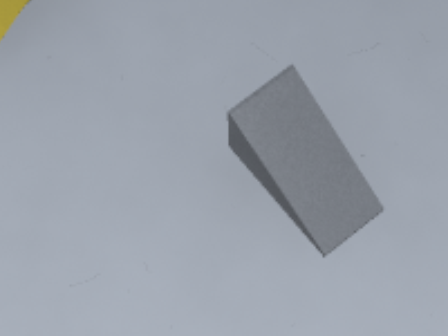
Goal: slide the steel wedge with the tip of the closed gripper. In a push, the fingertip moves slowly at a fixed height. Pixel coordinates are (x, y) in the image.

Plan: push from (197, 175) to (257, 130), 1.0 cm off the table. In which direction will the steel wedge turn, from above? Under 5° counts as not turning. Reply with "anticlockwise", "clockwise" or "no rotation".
clockwise
